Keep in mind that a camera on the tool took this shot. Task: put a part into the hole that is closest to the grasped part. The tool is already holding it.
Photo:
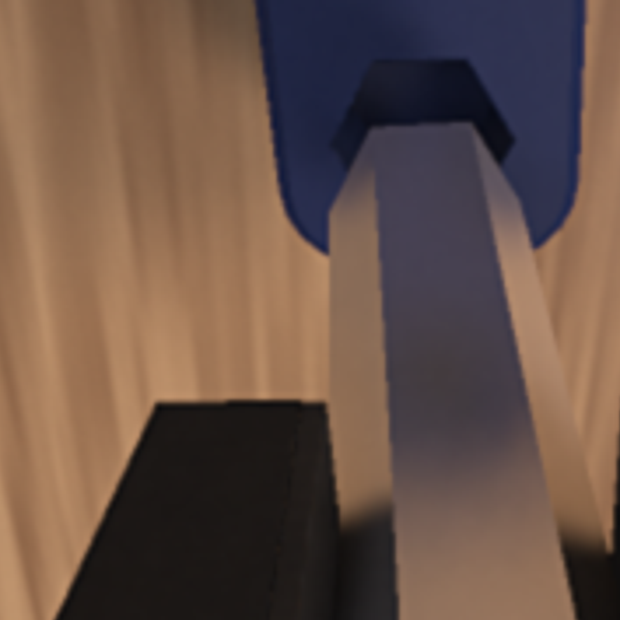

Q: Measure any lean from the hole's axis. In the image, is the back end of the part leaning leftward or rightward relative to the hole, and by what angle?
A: Rightward, 3°

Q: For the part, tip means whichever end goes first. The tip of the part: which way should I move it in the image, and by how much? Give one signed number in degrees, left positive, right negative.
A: -3°

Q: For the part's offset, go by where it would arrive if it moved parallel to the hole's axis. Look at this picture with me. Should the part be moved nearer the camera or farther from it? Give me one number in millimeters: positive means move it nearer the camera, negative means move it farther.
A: +1.1 mm

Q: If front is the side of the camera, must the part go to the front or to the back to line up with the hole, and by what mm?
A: To the front, 1.1 mm.

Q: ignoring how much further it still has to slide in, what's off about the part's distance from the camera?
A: it's too far
